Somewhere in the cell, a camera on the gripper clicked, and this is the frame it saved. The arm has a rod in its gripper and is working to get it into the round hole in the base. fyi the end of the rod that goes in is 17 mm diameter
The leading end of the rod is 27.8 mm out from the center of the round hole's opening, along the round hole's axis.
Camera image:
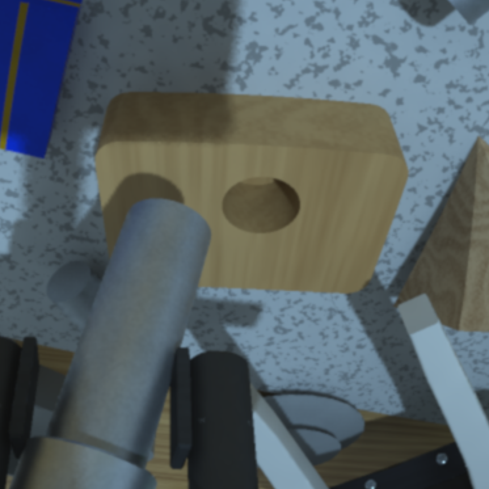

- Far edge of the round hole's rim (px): (259, 233)
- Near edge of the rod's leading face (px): (164, 199)
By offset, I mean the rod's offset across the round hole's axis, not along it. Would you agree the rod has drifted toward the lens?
Yes
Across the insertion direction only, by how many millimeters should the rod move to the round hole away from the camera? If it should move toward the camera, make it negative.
+21 mm
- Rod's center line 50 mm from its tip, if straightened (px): (146, 476)
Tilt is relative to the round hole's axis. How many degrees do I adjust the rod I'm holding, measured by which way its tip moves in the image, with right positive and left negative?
-11°
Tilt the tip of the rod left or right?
Left
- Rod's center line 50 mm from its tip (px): (87, 475)
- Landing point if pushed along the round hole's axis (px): (176, 140)
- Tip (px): (168, 227)
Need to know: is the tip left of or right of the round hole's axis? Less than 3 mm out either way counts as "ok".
Left
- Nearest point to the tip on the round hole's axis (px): (266, 294)
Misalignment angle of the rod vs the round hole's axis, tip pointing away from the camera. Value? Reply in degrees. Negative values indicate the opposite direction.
-6
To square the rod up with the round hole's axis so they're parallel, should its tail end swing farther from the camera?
No
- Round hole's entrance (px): (261, 206)
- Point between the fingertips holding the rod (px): (105, 356)
